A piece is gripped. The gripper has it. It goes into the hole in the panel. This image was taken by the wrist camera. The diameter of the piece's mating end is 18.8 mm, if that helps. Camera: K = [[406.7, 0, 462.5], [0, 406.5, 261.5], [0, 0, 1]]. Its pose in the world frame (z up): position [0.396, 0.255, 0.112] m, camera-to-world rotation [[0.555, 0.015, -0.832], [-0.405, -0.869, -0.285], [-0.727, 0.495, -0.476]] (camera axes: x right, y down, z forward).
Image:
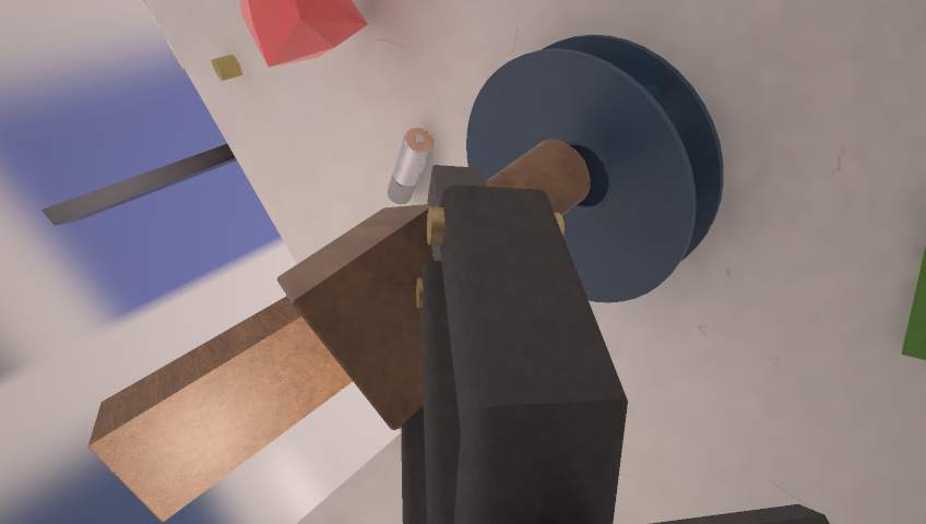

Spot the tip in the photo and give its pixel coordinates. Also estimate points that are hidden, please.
x=565, y=168
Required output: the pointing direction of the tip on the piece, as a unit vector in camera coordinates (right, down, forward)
[0.74, -0.57, 0.35]
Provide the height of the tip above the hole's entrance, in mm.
9.7
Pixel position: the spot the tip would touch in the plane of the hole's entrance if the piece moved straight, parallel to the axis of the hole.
x=586, y=155
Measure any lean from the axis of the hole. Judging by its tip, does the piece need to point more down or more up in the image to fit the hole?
down
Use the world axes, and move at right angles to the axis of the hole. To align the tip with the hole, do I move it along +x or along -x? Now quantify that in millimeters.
6.1 mm -x
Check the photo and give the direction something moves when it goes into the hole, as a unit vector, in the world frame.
[0.00, 0.00, -1.00]
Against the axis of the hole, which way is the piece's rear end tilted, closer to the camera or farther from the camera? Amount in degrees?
8° farther
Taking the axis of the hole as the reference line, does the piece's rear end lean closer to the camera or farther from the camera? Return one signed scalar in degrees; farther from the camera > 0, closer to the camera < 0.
8
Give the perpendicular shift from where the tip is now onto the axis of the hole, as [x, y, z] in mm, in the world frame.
[-6.1, -6.0, 0.0]
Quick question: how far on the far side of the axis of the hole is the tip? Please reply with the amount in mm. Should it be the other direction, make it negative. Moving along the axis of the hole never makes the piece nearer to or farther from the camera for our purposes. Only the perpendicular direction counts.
-7.6
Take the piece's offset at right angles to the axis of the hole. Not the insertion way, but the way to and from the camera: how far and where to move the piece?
7.6 mm farther from the camera
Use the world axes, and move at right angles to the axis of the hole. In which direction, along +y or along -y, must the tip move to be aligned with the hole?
-y
